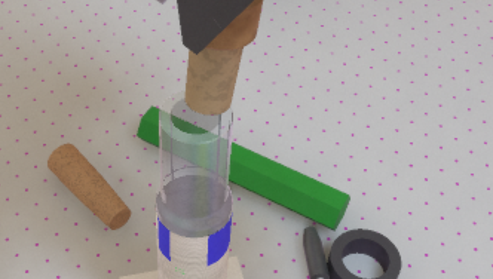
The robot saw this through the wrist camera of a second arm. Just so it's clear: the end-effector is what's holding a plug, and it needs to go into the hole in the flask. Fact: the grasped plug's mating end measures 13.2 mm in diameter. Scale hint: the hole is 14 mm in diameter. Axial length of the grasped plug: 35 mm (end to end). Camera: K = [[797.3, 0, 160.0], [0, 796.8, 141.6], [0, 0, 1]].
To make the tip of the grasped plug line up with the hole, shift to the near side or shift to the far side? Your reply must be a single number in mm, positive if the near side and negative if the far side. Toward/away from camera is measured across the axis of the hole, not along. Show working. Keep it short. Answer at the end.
Tip at (207, 100), hole at (195, 114)
Gap along the axis ≈ 9.7 mm
Pushed straight in, it lands at (207, 124)
Its miss has a component of 9.3 px to the near side
Scale that way ≈ 2.75 px/mm
Offset = 9.3 / 2.75 = 3.4 mm
Answer: -3.4
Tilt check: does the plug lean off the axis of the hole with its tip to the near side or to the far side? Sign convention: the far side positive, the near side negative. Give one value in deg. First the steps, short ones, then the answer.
Tip at (207, 100)
20 mm back along its center line: (217, 36)
If it were straight, that would be at (210, 43)
The difference has a component of 7.8 px to the far side
At about 2.82 px/mm, that's 7.8 / 2.82 = 2.8 mm
Its rear end leans asin(2.8 / 20) = 8° that way, so its tip points to the near side
Answer: -8
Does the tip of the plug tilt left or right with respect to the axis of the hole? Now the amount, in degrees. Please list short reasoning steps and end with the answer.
Tip at (207, 100)
20 mm back along its center line: (217, 36)
If it were straight, that would be at (210, 43)
The difference has a component of 7.5 px right
At about 4.13 px/mm, that's 7.5 / 4.13 = 1.8 mm
Its rear end leans asin(1.8 / 20) = 5° that way, so its tip points left
Answer: left, 5°
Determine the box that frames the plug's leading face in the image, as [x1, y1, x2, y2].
[184, 85, 231, 115]
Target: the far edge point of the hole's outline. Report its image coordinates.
(196, 96)
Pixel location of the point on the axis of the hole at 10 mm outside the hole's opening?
(196, 89)
